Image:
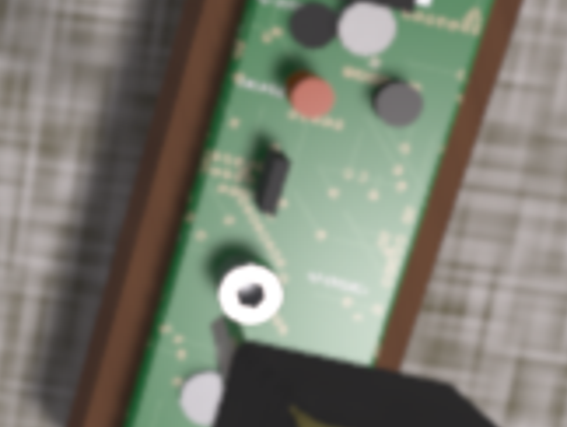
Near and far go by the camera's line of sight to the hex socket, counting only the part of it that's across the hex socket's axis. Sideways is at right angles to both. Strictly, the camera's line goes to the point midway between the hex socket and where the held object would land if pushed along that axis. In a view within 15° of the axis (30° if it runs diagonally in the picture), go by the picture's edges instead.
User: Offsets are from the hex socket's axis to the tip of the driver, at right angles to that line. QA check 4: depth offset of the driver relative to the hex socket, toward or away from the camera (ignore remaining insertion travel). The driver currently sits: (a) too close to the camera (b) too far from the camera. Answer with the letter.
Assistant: a

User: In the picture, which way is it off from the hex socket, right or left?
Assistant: left

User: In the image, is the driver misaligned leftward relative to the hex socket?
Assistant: Yes

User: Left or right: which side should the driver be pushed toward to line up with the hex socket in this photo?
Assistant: right
